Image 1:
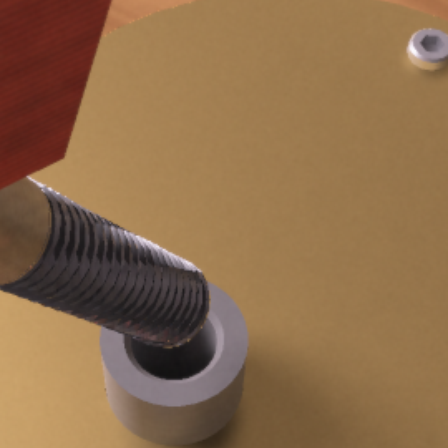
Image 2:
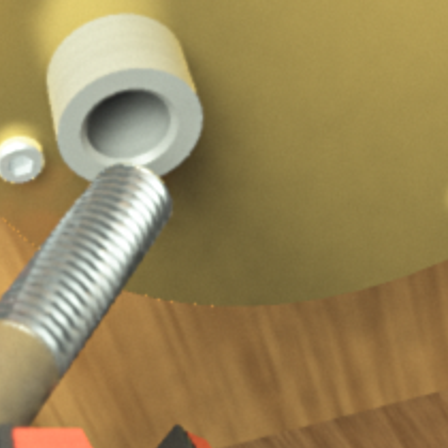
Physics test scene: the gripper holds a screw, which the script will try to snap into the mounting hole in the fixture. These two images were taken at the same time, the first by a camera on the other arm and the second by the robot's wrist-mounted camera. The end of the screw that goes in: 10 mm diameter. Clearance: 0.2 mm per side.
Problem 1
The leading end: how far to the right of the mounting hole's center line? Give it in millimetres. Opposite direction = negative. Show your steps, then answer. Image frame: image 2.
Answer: Leading end at (132, 197), mounting hole at (129, 129)
Gap along the axis ≈ 11.5 mm
Pushed straight in, it lands at (118, 138)
Its miss has a component of 12.7 px to the left
Scale that way ≈ 8.34 px/mm
Offset = 12.7 / 8.34 = 1.5 mm
=> -1.5
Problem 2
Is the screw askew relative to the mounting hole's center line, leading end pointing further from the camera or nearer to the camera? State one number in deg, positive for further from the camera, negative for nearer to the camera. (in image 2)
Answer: 14
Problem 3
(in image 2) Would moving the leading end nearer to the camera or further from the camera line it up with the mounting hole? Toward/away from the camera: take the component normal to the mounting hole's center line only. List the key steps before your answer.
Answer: Image 2: leading end at (132, 197), mounting hole at (129, 129)
Image 1: leading end at (171, 304), mounting hole at (174, 338)
Let g be the gap along the axis, d the offset away from image 2's camera, and s the offset to the right in image 2
s ≈ -1.5 mm
In image 2 it looks 7.8 mm out along the axis: 0.61 g + 0.79 d + 0.01 s = 7.8
In image 1 it looks 3.7 mm out along the axis: 0.46 g - 0.56 d + 0.69 s = 3.7
Solving: g = 11.5 mm, d = 1.0 mm
=> Nearer
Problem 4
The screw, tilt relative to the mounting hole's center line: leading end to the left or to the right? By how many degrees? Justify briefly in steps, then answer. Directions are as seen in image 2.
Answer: Leading end at (132, 197)
30 mm back along its center line: (19, 353)
If it were straight, that would be at (179, 393)
The difference has a component of 144.9 px to the left
At about 10.25 px/mm, that's 144.9 / 10.25 = 14.1 mm
Its back end leans asin(14.1 / 30) = 28° that way, so its leading end points to the right
=> Right, 28°
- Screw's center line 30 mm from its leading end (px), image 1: (10, 232)
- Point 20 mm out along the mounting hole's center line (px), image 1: (173, 249)
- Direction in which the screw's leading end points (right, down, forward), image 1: [0.45, 0.18, 0.87]
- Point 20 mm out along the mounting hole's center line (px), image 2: (156, 237)
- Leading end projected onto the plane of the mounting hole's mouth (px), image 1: (172, 351)
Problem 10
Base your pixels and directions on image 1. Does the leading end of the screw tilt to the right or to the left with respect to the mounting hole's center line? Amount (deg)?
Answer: Right, 27°
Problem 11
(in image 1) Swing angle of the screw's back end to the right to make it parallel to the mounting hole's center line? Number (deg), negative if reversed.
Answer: 27
